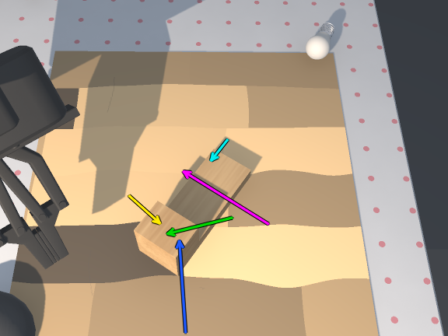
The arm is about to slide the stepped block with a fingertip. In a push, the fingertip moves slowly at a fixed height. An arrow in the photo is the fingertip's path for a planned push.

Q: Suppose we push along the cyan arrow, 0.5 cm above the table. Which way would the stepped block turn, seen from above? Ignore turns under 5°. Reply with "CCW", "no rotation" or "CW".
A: no rotation
